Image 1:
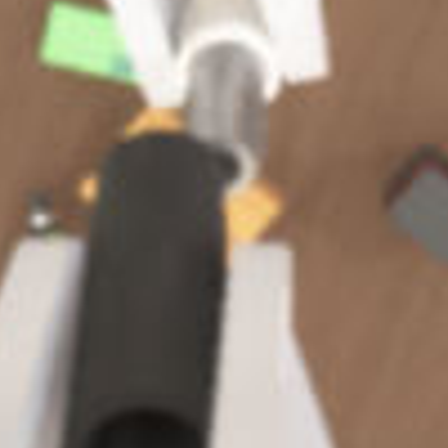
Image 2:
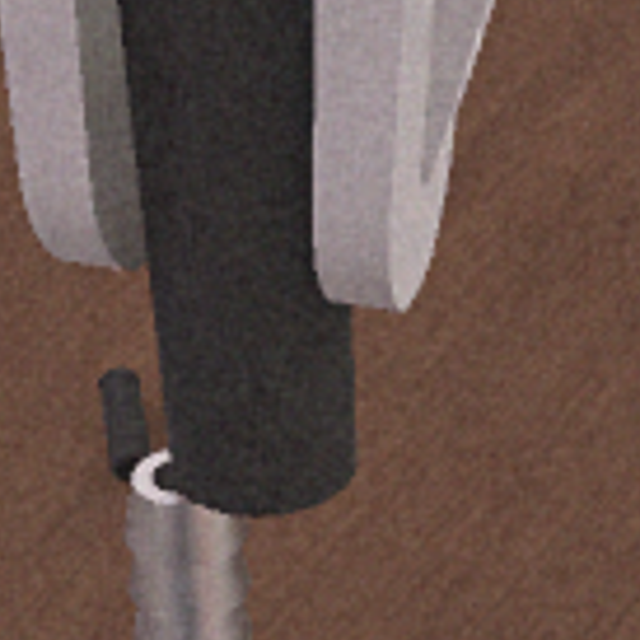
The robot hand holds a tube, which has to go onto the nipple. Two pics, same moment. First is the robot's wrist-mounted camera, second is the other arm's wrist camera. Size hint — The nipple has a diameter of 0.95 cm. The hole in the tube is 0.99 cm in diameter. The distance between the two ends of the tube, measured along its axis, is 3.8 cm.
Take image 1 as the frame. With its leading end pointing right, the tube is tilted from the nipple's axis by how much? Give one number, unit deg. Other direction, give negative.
-3.2

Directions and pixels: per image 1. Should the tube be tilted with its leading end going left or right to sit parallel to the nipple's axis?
right

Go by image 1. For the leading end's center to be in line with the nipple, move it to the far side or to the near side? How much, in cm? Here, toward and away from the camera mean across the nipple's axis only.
0.2 cm to the near side

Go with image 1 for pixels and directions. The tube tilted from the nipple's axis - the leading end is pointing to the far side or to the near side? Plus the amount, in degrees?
0.8° to the near side

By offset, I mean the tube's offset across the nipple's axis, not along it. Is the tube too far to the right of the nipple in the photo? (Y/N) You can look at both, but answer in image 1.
N

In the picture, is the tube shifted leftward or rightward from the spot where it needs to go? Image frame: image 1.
It's shifted leftward.
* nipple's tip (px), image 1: (219, 168)
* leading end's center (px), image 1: (161, 182)
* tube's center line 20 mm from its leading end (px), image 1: (154, 307)
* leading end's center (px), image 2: (264, 467)
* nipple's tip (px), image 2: (183, 475)
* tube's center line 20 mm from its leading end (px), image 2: (245, 204)
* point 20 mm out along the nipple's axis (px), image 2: (168, 220)
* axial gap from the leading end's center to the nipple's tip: 0.1 cm
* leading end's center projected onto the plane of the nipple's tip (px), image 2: (265, 481)
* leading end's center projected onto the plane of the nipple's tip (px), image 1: (162, 175)
